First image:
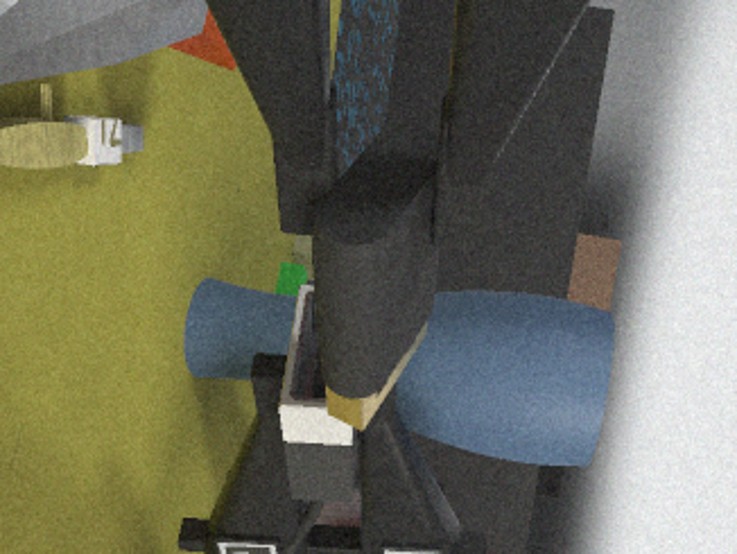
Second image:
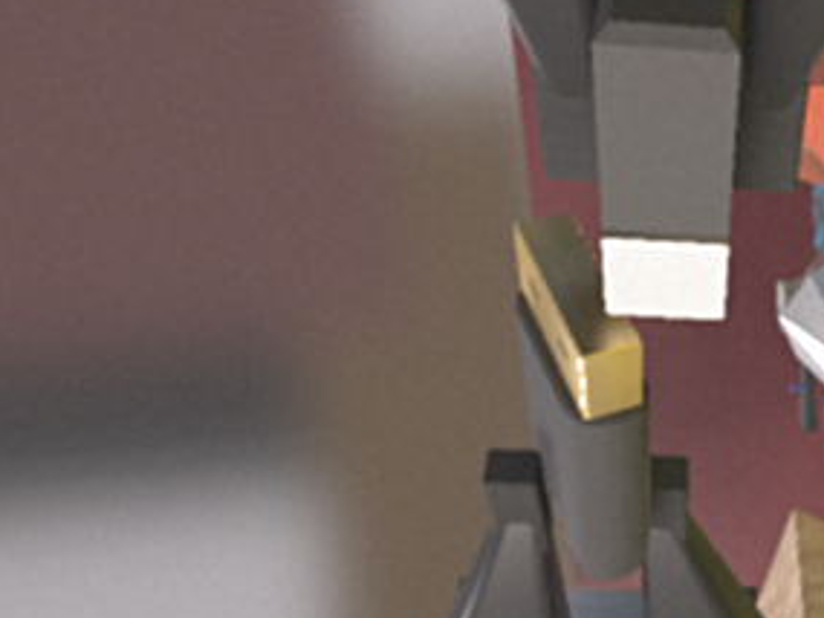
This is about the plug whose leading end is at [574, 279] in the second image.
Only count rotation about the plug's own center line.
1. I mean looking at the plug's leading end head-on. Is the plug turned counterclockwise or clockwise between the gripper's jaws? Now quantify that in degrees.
25.1° counterclockwise
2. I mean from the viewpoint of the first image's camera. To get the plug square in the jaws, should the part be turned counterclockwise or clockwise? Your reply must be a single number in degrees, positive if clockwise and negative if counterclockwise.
-25.1
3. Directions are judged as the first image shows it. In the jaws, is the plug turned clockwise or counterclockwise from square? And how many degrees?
25.1° clockwise
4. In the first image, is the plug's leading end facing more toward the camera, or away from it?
away
